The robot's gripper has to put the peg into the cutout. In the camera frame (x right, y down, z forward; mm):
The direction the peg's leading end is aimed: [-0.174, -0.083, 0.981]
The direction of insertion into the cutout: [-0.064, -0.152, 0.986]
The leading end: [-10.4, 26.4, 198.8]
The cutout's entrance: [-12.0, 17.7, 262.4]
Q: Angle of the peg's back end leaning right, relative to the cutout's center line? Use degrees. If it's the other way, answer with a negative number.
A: 6
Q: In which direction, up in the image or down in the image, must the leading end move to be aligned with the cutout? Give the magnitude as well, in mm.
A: Down, 1.0 mm
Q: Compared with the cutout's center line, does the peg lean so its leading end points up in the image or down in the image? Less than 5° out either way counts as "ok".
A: ok
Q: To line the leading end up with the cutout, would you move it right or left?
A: Right
